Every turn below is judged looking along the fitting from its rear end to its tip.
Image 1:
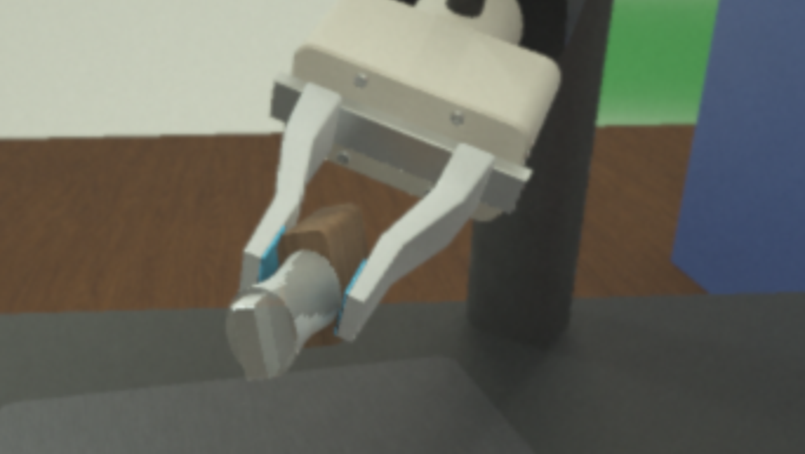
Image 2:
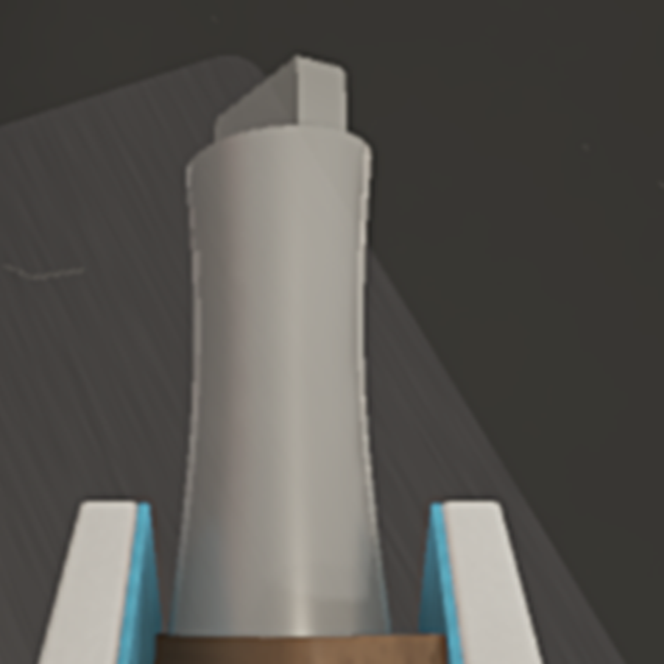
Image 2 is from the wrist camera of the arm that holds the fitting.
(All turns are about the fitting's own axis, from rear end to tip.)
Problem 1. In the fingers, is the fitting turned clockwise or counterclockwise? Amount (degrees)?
Clockwise, 31 degrees

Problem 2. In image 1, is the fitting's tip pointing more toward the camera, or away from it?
Toward
